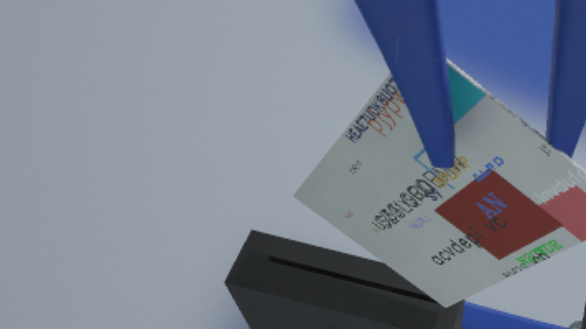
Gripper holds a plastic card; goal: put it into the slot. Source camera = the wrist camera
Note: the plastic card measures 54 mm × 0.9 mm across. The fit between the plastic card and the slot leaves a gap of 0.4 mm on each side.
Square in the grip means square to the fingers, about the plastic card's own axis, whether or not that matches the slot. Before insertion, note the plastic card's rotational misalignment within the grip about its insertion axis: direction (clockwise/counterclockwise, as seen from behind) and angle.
Clockwise, 29°

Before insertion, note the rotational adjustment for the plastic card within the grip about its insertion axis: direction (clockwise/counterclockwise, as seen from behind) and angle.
Counterclockwise, 29°

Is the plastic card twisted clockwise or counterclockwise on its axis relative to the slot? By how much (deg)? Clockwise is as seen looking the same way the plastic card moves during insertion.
clockwise, 12 degrees

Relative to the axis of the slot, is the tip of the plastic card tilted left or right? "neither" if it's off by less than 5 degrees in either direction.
left

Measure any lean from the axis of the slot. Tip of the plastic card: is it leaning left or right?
Left.

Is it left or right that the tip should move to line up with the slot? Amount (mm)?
left, 6.0 mm

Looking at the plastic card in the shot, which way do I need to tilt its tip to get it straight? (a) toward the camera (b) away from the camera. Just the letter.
a

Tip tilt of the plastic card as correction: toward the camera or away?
As correction, the tip should be tilted 15° toward the camera.

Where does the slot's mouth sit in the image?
(354, 280)

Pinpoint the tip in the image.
(371, 252)

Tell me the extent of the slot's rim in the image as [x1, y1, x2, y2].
[268, 256, 441, 304]

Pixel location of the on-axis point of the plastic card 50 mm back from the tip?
(448, 192)

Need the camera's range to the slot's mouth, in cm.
21.6 cm

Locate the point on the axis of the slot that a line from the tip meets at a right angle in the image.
(349, 256)

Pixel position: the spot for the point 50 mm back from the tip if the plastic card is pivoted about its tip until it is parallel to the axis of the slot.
(356, 152)
